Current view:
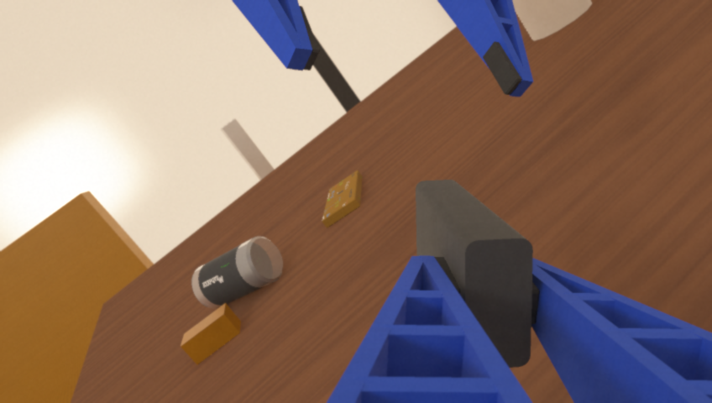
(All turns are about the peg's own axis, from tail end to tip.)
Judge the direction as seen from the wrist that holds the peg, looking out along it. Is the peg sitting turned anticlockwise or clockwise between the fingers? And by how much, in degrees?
4° anticlockwise
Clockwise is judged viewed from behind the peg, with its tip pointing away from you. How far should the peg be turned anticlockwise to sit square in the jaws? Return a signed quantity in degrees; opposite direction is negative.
-4
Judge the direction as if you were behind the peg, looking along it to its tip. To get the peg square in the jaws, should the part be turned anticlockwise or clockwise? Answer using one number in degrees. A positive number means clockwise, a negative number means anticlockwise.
4
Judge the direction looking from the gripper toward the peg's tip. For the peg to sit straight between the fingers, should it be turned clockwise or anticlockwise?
Clockwise
